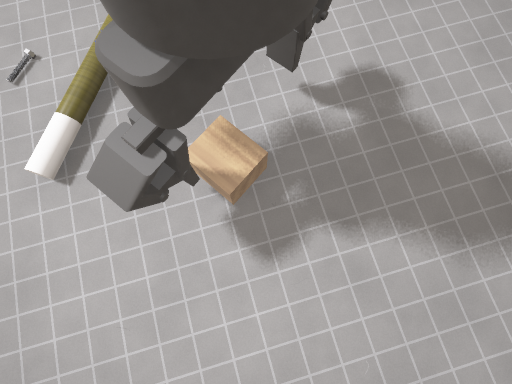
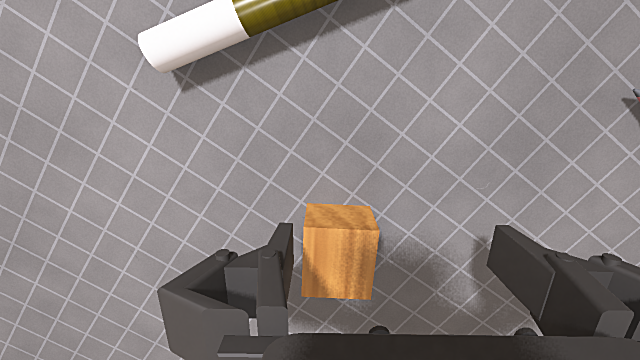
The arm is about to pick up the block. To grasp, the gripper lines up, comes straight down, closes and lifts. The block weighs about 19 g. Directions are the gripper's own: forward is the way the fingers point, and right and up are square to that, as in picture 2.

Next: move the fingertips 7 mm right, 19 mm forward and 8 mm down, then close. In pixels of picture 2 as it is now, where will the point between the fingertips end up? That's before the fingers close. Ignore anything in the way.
(395, 238)

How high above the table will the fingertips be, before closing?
8 mm

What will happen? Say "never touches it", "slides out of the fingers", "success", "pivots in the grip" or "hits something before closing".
hits something before closing

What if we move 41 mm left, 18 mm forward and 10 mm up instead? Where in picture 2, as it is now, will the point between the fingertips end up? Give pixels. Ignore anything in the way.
(301, 205)

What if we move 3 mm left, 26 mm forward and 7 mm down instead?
(372, 230)

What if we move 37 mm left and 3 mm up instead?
(306, 238)

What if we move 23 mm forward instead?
(381, 220)

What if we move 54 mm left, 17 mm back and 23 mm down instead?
(262, 315)

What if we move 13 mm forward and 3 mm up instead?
(385, 224)
